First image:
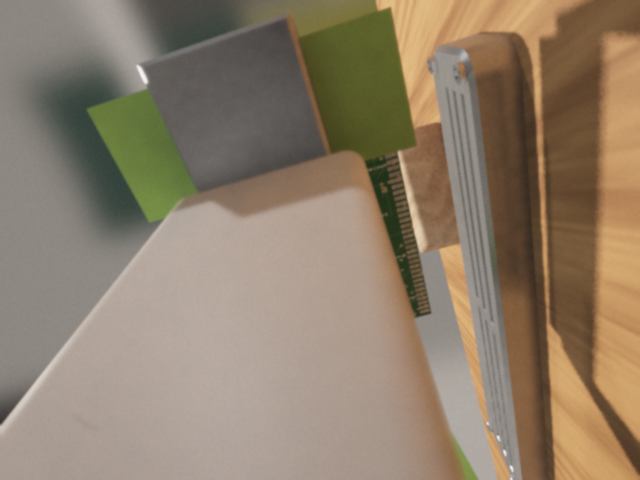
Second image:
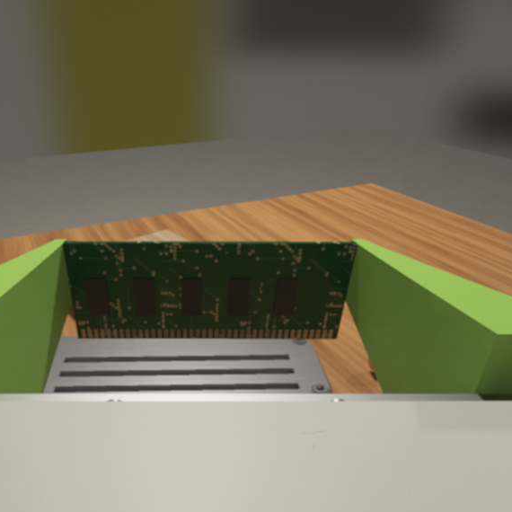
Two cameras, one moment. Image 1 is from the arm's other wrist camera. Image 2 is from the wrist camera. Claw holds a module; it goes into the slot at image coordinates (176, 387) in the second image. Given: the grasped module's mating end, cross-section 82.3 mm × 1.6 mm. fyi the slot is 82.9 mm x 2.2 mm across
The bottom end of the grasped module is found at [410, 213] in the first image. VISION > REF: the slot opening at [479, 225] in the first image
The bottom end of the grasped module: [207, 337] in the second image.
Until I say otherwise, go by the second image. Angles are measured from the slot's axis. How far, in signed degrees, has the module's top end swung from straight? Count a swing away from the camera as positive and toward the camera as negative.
-3°
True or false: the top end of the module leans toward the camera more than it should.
True
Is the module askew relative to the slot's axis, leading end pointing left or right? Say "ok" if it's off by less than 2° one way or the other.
ok
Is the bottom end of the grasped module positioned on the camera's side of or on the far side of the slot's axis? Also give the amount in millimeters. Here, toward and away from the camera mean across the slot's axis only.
Far side, 0.8 mm
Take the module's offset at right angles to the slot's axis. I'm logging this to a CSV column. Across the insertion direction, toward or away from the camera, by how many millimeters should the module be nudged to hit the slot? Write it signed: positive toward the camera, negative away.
0.8
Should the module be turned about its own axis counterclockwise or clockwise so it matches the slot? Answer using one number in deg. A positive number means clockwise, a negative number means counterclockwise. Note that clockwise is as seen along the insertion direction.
-1
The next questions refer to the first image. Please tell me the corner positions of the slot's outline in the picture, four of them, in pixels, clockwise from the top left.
[461, 100], [464, 101], [493, 322], [490, 318]
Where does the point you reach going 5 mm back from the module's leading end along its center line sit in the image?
[395, 218]
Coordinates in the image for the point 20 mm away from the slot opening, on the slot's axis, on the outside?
[417, 241]
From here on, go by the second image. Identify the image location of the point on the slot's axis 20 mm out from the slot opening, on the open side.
[176, 339]
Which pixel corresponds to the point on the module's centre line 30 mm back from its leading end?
[209, 255]
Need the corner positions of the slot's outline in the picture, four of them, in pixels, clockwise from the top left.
[59, 387], [293, 383], [294, 388], [57, 391]
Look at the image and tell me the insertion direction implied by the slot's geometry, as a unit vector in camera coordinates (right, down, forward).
[0.00, 0.88, 0.47]
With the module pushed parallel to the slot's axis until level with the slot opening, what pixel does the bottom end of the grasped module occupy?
[206, 386]
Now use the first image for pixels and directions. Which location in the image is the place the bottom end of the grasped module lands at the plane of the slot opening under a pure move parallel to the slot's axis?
[475, 196]
